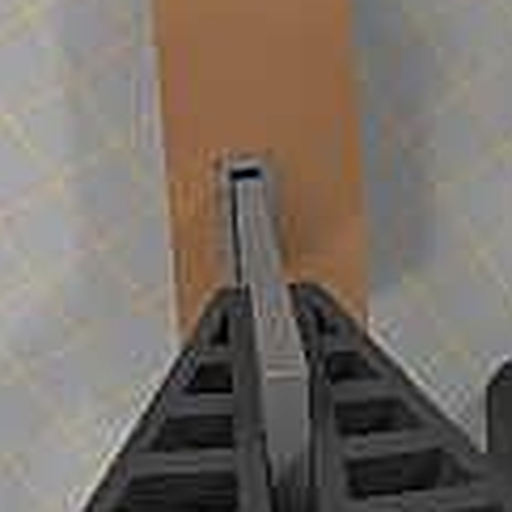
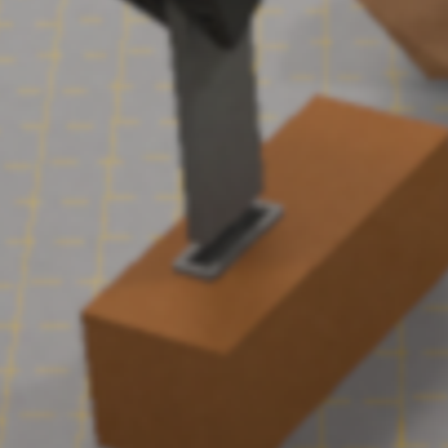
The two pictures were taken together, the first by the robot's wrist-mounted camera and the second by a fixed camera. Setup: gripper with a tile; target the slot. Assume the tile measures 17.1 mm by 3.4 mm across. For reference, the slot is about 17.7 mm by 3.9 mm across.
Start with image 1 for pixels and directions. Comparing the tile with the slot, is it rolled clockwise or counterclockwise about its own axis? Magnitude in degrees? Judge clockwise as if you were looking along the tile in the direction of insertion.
0.0 degrees
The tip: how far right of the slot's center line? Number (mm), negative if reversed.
0.0
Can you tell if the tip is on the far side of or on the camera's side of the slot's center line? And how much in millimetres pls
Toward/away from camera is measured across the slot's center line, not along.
camera's side, 0.1 mm
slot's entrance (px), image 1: x=250, y=234
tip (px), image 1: x=251, y=241
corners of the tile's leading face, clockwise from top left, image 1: x=234, y=179, x=260, y=177, x=267, y=300, x=242, y=302
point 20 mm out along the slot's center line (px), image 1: x=258, y=286
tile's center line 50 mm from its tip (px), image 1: x=282, y=422
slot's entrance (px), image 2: x=228, y=235
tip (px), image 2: x=226, y=217
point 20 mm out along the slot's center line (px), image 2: x=218, y=124
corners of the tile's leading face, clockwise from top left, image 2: x=187, y=242, x=246, y=187, x=265, y=192, x=206, y=247
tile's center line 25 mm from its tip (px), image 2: x=215, y=76
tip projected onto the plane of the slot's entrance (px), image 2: x=228, y=235
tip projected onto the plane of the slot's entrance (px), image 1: x=250, y=233
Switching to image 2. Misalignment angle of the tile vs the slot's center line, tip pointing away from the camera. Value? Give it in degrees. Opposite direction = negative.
0.2
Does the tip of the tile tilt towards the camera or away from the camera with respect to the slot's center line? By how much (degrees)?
away, 0.2 degrees
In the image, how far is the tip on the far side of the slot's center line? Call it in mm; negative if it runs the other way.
0.1
